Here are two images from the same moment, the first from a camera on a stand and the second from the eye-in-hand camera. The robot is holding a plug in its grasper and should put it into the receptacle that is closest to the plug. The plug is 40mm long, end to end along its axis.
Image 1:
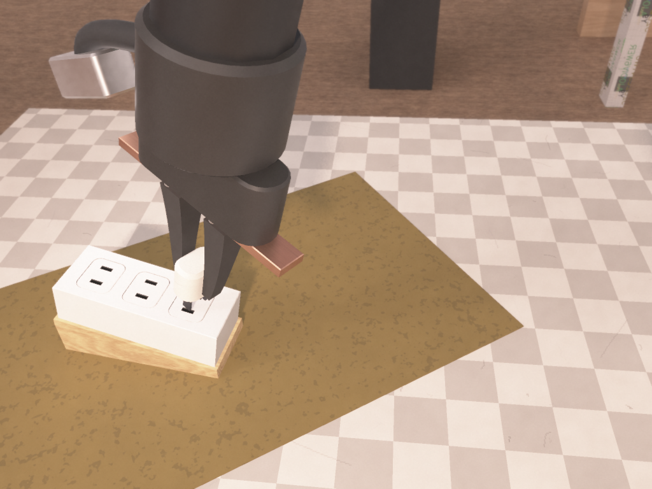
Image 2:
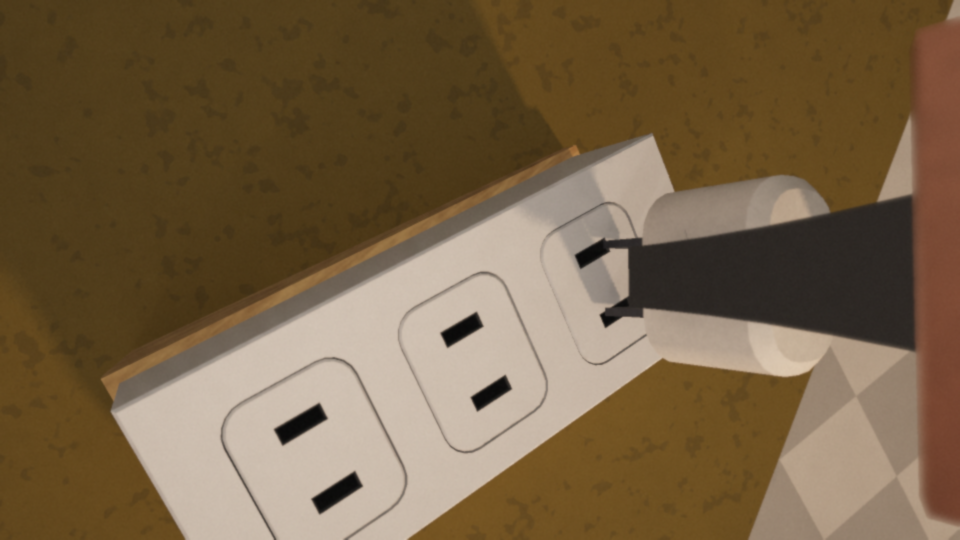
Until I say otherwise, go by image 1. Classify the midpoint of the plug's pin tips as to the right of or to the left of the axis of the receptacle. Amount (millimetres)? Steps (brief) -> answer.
Tip at (194, 302), receptacle at (192, 303)
Gap along the axis ≈ 1.3 mm
Pushed straight in, it lands at (194, 304)
Its miss has a component of 2.8 px right
Scale that way ≈ 1.63 px/mm
Offset = 2.8 / 1.63 = 1.7 mm
Answer: right, 1.7 mm
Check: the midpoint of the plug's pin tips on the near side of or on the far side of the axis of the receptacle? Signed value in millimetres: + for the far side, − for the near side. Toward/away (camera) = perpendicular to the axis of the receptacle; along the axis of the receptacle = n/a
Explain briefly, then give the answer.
Image 1: tip at (194, 302), receptacle at (192, 303)
Image 2: tip at (615, 277), receptacle at (604, 282)
Let g be the gap along the axis, d the offset away from image 1's camera, and s the offset to the right in image 1
s ≈ 1.7 mm
In image 1 it looks 0.4 mm out along the axis: 0.65 g + 0.76 d = 0.4
In image 2 it looks 2.0 mm out along the axis: 0.6 g - 0.61 d + 0.53 s = 2.0
Solving: g = 1.3 mm, d = -0.6 mm
Answer: -0.6
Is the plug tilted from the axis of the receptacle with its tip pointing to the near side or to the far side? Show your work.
If it were straight, the plug would be seen about 41° from end-on
It's seen about 38° from end-on
Its rear end leans 41 - 38 = 3° to the near side, so its tip points to the far side
Answer: far side
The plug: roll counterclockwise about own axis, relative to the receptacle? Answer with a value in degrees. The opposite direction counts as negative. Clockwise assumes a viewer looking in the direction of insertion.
-26
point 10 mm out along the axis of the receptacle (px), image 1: (192, 292)
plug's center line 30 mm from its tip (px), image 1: (198, 271)
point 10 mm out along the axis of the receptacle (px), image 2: (638, 282)
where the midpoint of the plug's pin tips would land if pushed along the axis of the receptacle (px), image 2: (611, 278)
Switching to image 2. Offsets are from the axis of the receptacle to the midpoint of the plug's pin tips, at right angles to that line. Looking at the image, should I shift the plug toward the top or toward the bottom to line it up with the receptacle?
Shift it toward the bottom of the image.
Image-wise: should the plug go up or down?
Down
